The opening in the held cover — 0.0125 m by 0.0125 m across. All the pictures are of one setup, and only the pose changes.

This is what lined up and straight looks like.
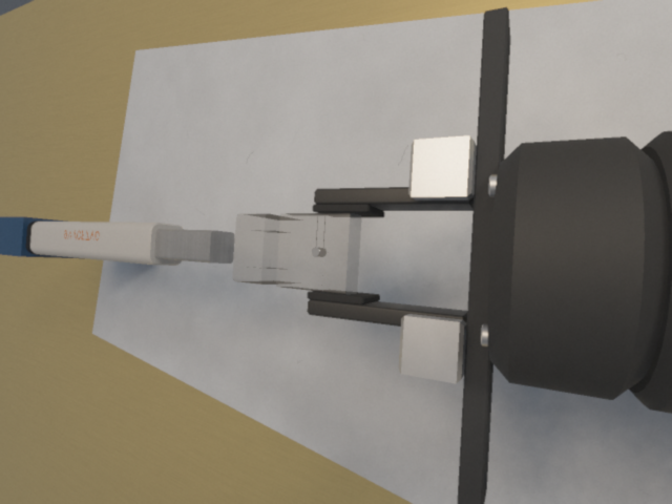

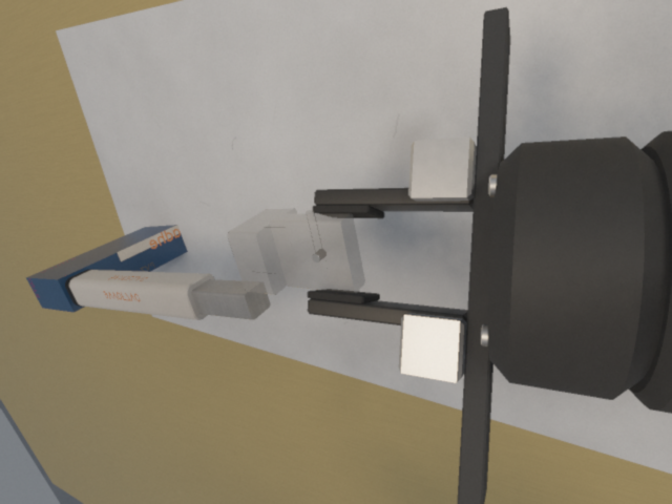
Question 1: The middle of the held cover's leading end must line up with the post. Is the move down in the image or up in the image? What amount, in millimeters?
Down, 19.0 mm
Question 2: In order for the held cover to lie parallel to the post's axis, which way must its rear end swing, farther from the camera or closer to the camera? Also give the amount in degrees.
Closer, 1 deg
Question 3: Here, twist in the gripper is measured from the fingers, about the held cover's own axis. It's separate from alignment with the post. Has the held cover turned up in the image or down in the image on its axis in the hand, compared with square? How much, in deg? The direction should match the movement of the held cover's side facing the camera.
Down, 29 deg
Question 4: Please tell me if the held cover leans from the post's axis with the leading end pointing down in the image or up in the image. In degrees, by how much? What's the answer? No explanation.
Up, 3 deg
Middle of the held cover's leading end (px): (256, 249)
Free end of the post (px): (258, 300)
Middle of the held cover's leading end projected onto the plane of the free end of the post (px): (229, 249)
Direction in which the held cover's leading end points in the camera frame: [-0.86, -0.04, 0.51]

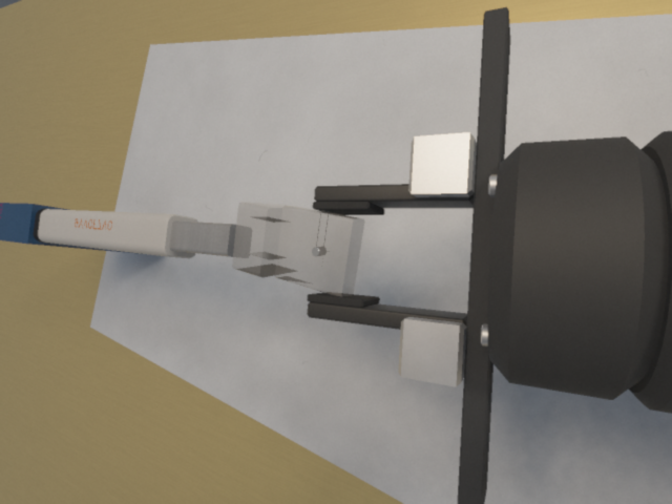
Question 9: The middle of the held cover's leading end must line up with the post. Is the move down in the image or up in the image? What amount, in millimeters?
Down, 2.9 mm
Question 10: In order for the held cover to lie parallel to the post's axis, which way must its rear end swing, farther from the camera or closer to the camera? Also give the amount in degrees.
0 deg
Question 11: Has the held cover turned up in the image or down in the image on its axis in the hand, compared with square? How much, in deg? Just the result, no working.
Down, 7 deg
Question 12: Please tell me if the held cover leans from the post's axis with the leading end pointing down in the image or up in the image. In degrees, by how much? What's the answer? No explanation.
Up, 8 deg
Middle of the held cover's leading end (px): (257, 234)
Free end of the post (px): (240, 241)
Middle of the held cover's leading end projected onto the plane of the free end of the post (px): (235, 233)
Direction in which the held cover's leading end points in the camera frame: [-0.84, -0.21, 0.49]
